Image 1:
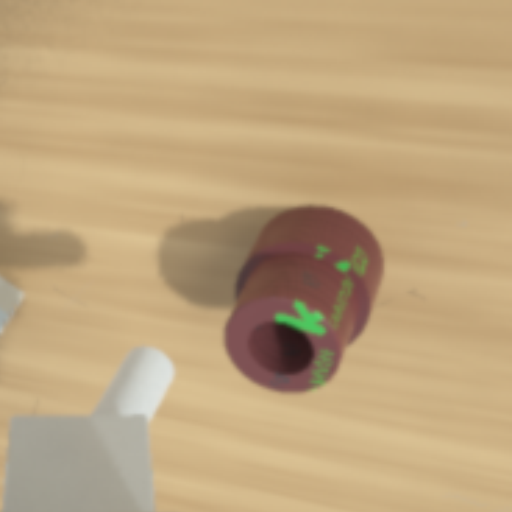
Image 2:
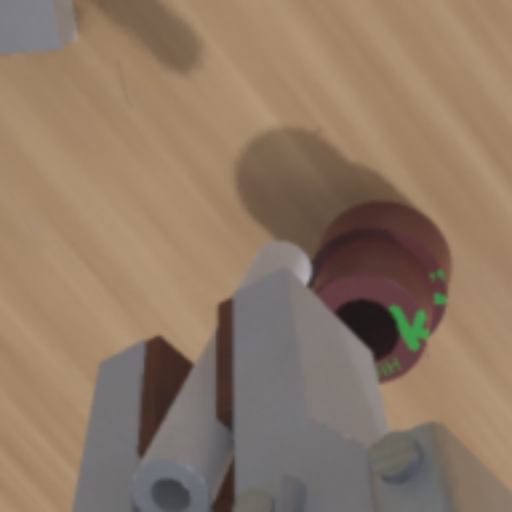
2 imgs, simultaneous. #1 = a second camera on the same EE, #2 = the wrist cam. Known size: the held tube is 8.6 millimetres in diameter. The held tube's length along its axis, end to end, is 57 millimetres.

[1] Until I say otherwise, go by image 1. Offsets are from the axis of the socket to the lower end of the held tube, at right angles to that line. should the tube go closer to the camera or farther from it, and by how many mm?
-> closer to the camera, 5.5 mm
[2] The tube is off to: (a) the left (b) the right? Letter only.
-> a
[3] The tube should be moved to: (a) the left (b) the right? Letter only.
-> b
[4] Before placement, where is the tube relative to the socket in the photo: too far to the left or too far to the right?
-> It's too far to the left.
